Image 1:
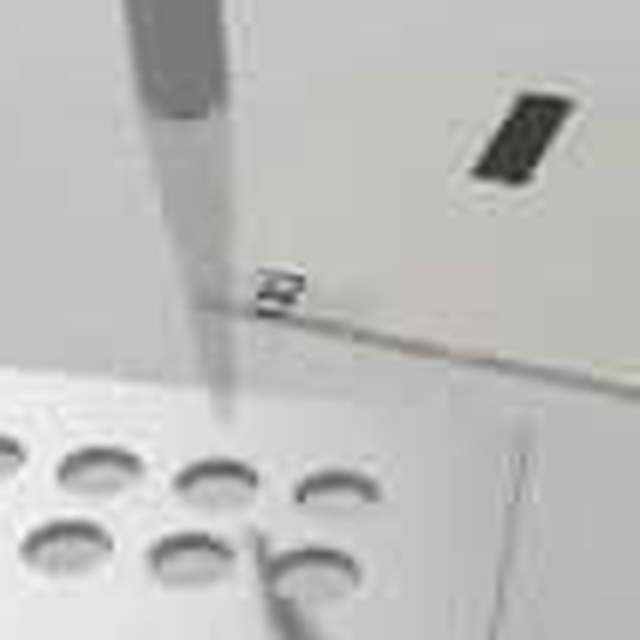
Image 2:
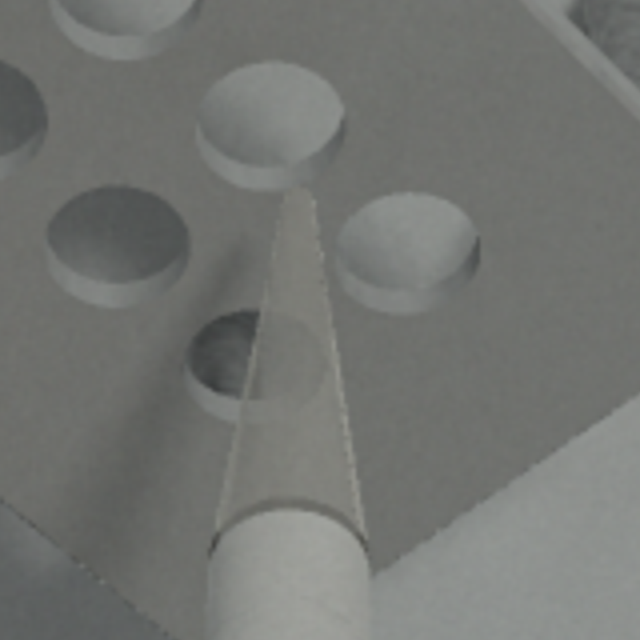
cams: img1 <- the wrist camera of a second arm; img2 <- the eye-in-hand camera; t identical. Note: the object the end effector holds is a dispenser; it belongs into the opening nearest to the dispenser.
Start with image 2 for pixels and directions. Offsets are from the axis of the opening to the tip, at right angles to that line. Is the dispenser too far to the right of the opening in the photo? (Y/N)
Y

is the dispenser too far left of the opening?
no

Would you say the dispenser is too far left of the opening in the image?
No

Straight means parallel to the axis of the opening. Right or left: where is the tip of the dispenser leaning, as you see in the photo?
right

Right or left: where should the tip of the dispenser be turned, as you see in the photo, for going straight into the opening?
left
